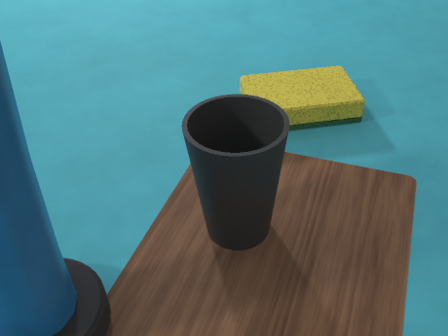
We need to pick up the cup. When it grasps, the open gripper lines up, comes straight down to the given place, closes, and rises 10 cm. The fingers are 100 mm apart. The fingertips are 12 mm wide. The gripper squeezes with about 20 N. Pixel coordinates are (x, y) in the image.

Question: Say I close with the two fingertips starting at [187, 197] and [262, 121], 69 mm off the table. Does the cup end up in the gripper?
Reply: Yes.
